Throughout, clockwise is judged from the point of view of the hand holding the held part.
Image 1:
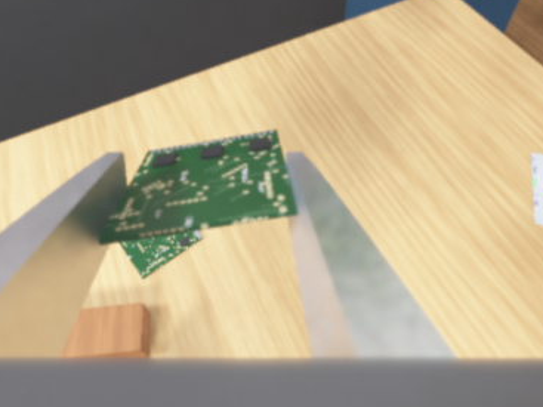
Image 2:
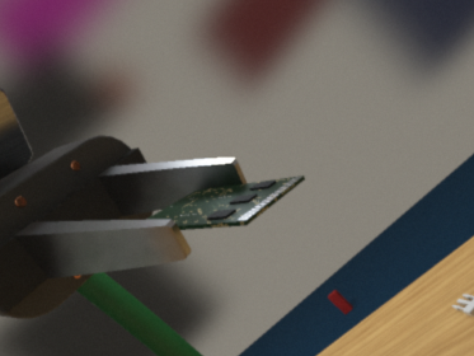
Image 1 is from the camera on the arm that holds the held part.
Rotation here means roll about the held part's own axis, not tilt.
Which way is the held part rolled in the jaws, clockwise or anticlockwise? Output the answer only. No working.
Anticlockwise
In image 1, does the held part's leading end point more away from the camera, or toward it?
Away
